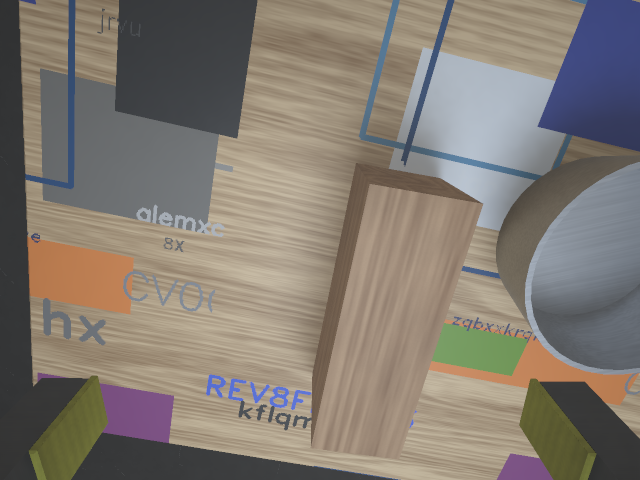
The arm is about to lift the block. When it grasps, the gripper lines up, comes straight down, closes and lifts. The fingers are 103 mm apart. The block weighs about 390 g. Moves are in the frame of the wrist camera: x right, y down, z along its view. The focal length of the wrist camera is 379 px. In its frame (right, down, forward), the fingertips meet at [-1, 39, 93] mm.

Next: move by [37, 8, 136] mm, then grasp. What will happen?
It's held firmly, and lifts cleanly.

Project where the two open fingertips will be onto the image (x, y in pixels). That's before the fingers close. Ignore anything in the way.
[293, 316] and [463, 318]

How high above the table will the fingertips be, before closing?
46 mm

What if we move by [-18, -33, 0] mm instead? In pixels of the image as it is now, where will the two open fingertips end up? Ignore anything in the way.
[30, 264] and [450, 268]

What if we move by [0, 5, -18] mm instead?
[50, 465] and [573, 467]
